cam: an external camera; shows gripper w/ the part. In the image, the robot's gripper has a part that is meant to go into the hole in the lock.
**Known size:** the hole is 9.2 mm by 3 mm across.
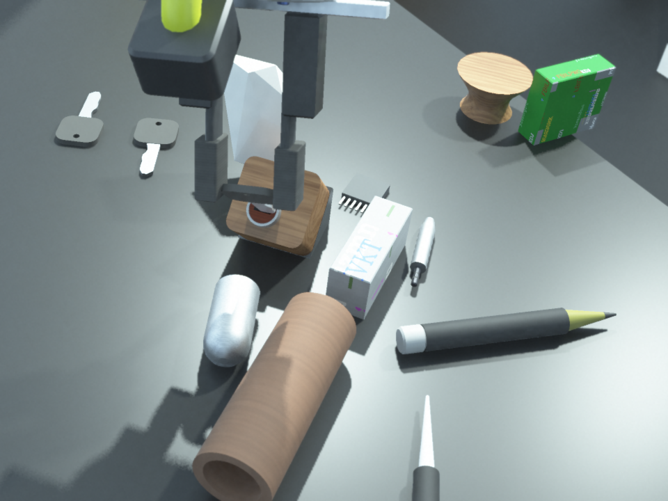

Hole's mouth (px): (262, 209)
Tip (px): (270, 210)
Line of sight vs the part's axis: 15 deg
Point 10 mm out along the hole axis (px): (258, 205)
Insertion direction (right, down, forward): [0.13, 0.13, 0.98]
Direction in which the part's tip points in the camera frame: [0.13, 0.13, 0.98]
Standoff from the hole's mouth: 4.0 mm
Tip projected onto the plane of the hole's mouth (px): (272, 211)
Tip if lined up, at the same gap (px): (261, 208)
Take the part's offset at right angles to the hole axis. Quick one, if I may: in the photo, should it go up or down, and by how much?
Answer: Up, 1.4 mm
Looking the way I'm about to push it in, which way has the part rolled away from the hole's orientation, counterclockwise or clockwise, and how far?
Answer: Counterclockwise, 10°.
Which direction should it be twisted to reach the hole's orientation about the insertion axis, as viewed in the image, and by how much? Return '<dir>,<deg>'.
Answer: clockwise,10
